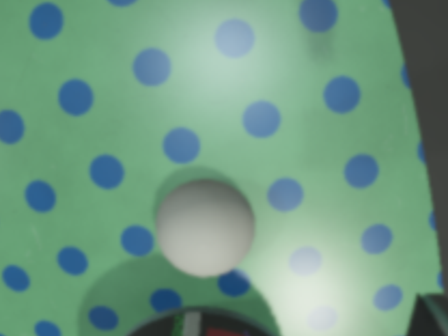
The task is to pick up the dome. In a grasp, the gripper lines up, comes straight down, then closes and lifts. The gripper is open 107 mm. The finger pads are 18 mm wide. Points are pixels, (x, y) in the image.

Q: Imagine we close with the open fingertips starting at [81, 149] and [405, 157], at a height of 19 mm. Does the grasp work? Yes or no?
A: No
